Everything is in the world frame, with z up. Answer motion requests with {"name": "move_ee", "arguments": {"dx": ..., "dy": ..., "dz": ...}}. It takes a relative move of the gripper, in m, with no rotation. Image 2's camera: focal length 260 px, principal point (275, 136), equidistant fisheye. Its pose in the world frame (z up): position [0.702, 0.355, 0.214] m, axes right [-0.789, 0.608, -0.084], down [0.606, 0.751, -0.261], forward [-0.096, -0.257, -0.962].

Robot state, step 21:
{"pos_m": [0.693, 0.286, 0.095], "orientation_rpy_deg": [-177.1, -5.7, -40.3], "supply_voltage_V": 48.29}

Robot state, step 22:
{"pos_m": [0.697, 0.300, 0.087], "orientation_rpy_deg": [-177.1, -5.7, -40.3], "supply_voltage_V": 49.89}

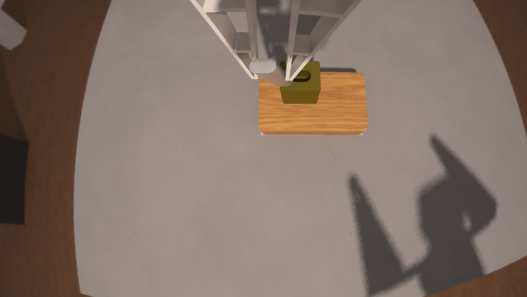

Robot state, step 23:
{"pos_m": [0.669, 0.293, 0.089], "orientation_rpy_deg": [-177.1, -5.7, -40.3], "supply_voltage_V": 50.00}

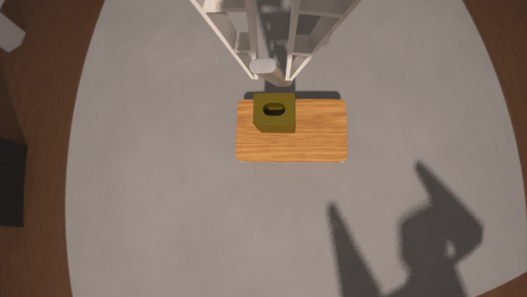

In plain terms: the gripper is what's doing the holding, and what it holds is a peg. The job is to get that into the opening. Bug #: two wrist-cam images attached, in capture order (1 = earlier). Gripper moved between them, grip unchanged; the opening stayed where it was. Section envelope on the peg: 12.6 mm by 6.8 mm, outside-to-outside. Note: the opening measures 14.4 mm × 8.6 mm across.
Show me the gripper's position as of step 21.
[0.693, 0.286, 0.095]
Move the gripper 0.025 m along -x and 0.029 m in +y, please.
{"name": "move_ee", "arguments": {"dx": -0.025, "dy": 0.029, "dz": 0.000}}
